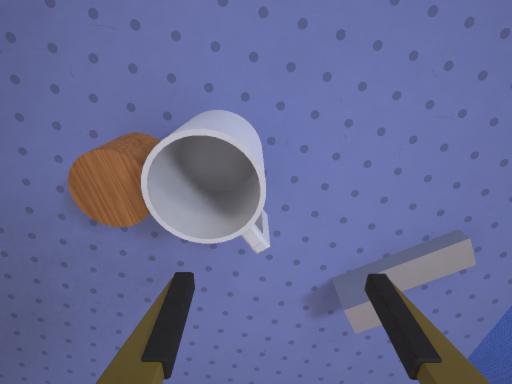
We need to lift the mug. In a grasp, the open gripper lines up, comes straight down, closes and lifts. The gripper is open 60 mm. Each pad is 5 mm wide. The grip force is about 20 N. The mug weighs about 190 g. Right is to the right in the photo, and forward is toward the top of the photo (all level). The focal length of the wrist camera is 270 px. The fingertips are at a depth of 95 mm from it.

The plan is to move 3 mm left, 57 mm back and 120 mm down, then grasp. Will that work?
No.
